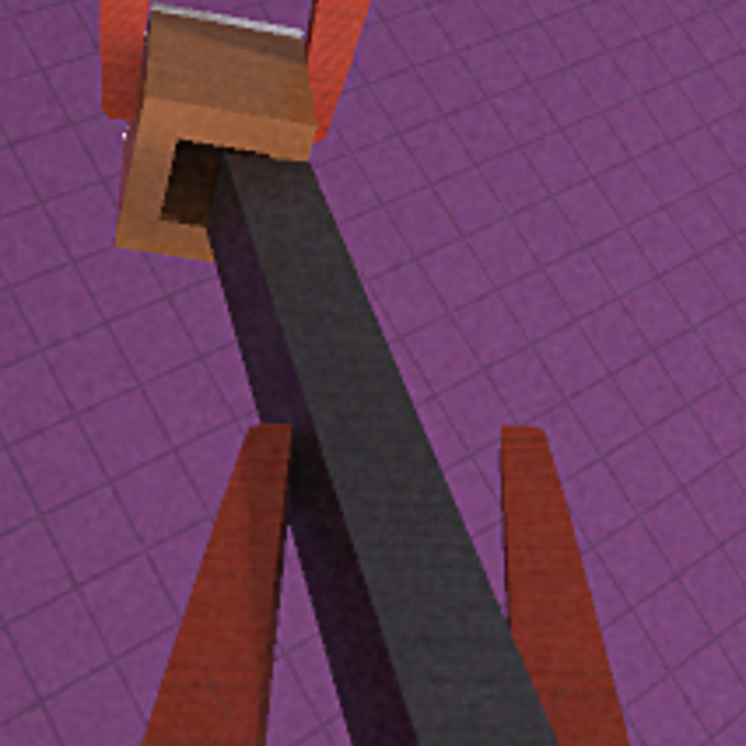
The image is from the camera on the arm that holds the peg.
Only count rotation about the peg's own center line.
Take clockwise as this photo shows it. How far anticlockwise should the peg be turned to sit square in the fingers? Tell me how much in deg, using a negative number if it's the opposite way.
15.3
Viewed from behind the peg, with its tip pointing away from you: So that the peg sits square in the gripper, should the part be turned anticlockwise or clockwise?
Anticlockwise
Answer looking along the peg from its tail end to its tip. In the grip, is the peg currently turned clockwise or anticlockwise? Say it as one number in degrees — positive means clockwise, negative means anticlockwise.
15.3
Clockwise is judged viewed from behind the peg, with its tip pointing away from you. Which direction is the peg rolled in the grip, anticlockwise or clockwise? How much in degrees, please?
Clockwise, 15.3 deg
